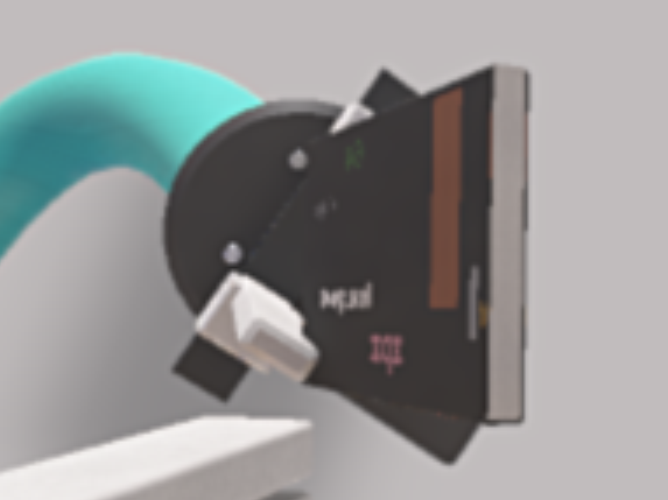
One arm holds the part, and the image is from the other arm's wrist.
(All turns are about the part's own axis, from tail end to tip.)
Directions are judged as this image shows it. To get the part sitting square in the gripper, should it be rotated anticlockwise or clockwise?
Clockwise
